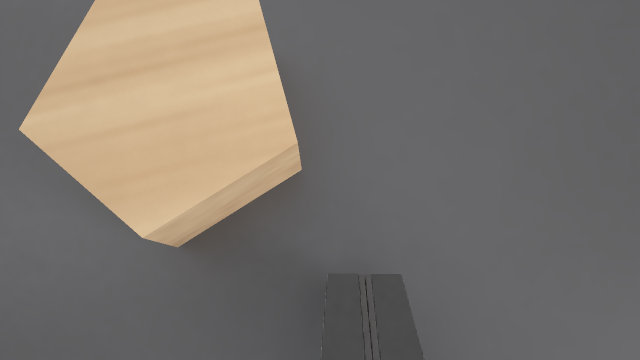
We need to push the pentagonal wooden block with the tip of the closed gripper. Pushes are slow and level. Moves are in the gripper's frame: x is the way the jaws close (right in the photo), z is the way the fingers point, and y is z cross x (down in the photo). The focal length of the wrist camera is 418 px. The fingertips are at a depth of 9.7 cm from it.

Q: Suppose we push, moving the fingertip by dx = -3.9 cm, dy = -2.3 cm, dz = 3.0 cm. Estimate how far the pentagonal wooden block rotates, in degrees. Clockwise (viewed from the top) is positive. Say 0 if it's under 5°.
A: 0
